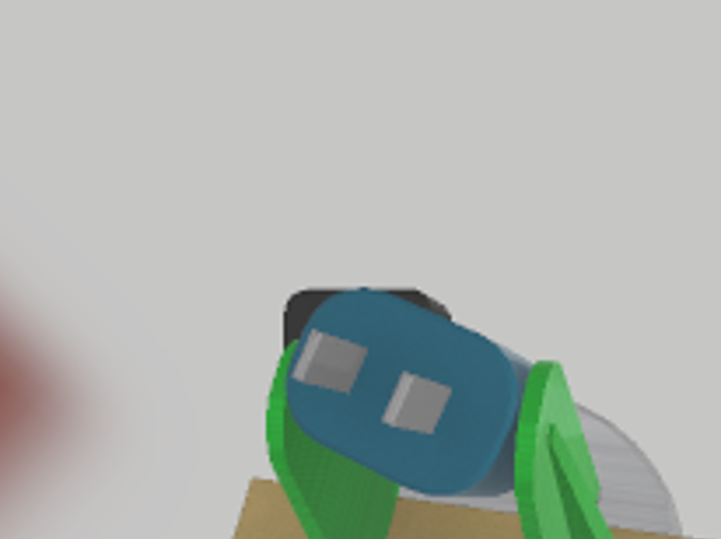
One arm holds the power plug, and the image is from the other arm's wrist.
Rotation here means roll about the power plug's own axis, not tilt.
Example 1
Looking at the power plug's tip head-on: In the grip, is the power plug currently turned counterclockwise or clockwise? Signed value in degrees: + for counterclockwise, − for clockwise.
-19

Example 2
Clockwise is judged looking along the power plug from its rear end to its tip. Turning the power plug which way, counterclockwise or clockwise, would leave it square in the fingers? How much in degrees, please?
Clockwise, 19 deg
